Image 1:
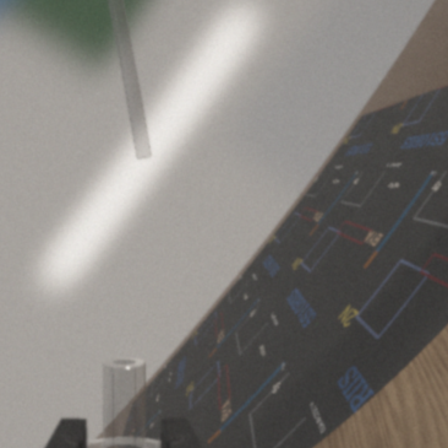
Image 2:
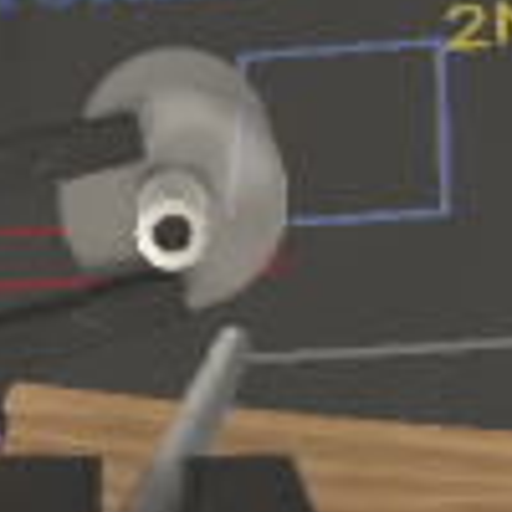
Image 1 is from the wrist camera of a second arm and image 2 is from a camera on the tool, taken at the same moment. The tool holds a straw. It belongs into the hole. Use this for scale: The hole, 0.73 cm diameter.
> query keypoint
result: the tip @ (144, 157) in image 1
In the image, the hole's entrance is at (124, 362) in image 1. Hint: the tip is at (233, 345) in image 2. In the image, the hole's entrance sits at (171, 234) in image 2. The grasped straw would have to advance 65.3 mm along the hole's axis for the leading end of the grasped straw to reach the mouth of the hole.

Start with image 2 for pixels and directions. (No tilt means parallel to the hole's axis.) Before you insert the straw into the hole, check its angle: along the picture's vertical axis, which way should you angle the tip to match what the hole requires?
Up

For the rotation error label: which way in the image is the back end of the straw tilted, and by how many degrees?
Left, 4°

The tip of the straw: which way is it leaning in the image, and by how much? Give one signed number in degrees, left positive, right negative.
-4°

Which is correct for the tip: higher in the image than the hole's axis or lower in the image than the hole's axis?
lower

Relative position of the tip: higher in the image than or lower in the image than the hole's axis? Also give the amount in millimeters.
4.4 mm lower

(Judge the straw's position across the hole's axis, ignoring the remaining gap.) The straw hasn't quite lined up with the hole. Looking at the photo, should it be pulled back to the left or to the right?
It should be pulled back to the left.

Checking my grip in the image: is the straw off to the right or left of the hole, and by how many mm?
Right, 9.5 mm
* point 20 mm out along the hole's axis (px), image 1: (124, 298)
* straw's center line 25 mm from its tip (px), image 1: (131, 86)
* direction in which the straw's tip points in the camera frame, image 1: [0.16, 0.99, 0.04]
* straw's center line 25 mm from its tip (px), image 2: (225, 364)
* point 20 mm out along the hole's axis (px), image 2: (171, 256)
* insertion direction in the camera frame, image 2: [0.02, 0.05, 1.00]
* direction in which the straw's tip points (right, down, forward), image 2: [0.09, 0.19, 0.98]
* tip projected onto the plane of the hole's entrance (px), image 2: (224, 257)
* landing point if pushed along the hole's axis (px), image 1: (144, 356)
